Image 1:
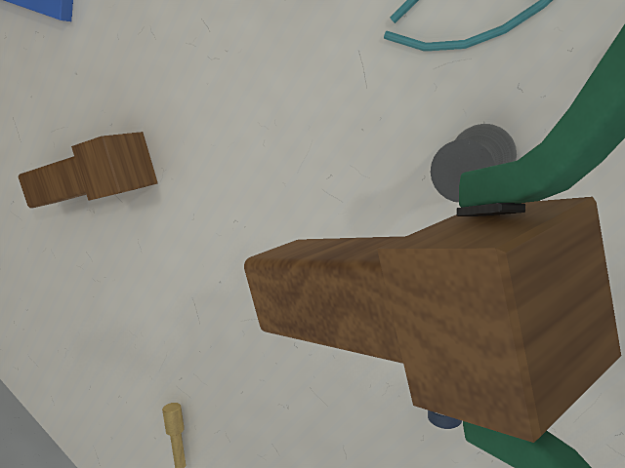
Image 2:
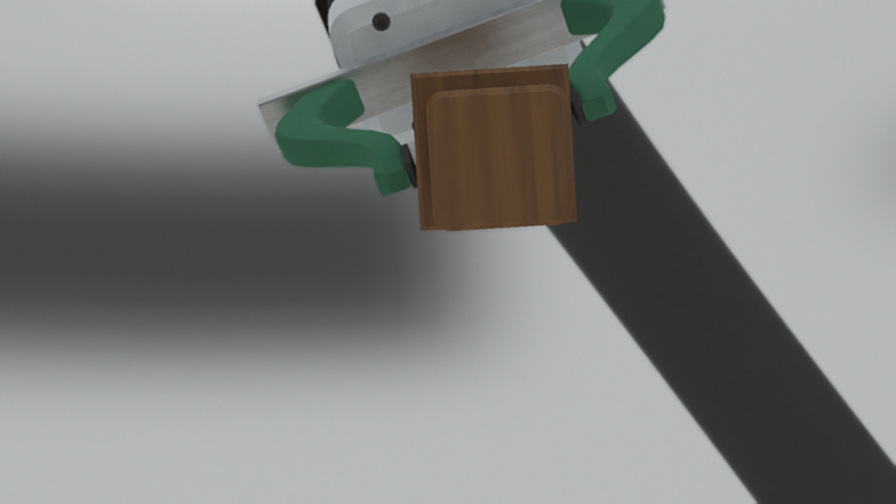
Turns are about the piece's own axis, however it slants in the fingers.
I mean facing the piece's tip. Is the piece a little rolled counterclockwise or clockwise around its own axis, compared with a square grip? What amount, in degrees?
clockwise, 17°
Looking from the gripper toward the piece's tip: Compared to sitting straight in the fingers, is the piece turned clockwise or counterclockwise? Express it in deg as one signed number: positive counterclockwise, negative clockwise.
17
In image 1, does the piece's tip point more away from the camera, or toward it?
away
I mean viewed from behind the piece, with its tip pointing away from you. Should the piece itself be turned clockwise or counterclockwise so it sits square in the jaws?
clockwise
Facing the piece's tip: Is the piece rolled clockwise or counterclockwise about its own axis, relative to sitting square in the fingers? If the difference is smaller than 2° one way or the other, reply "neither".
clockwise
